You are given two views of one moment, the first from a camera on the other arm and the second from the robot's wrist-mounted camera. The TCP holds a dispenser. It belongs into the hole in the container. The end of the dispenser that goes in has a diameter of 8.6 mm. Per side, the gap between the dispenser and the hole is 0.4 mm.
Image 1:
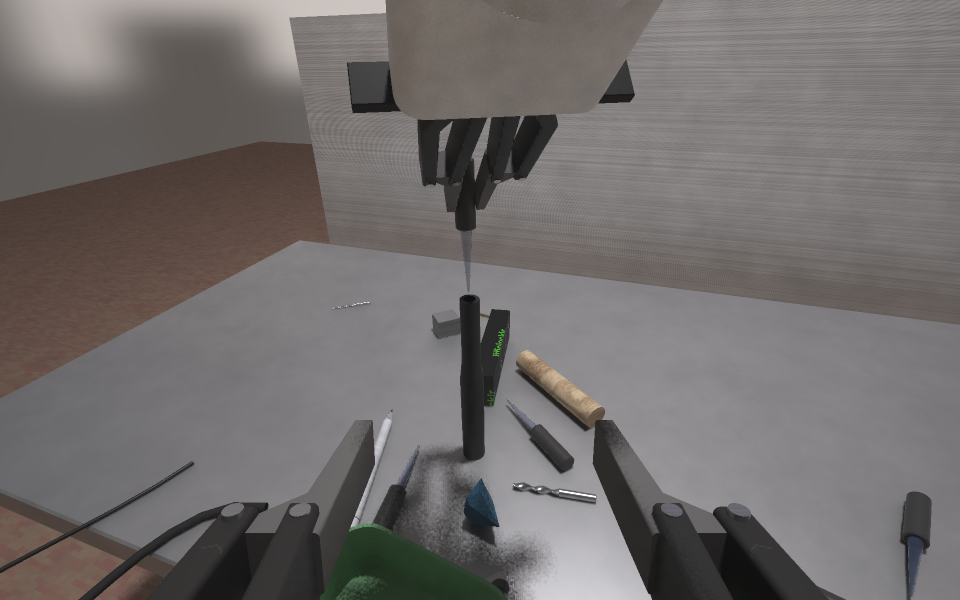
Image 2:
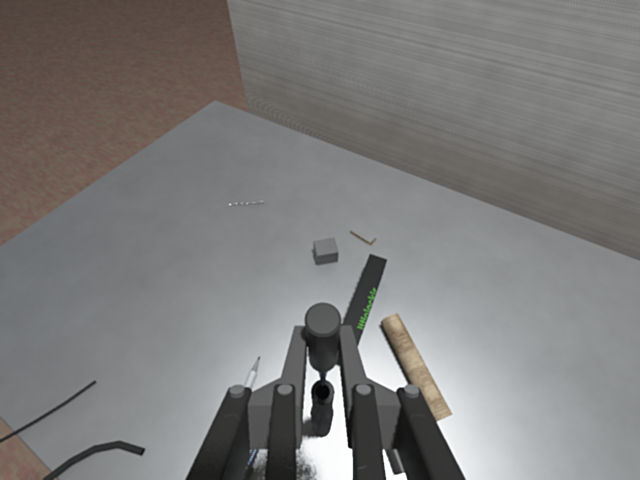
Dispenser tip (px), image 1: [468, 291]
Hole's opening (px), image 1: [469, 298]
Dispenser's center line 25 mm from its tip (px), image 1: [467, 261]
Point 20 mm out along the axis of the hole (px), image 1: [468, 274]
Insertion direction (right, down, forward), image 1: [0.02, 0.88, 0.48]
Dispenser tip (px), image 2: [322, 384]
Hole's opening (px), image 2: [322, 391]
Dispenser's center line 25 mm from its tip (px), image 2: [322, 372]
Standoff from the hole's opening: 4.2 mm
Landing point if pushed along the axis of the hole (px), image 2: [322, 385]
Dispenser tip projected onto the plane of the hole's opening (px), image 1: [468, 296]
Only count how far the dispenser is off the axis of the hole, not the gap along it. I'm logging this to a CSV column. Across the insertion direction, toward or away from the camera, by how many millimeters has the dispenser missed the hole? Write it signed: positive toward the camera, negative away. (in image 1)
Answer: -3.5
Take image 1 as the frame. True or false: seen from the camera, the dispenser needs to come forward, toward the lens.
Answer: True
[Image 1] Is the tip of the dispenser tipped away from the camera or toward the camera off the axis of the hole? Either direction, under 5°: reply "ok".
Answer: ok
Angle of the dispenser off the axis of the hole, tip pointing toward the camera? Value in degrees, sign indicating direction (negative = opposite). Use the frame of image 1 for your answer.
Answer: +1
